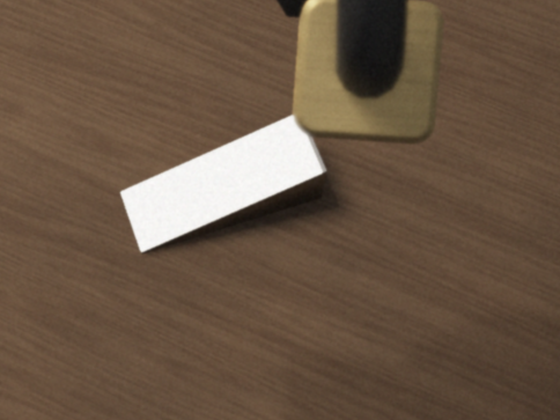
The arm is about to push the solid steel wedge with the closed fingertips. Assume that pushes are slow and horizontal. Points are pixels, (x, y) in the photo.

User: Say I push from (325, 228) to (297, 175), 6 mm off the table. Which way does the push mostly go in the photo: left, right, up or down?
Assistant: up

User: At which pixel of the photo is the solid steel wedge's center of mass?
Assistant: (245, 180)

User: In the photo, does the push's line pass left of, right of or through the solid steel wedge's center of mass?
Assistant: Right of it

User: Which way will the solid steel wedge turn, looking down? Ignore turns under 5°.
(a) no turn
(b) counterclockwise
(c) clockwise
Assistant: b
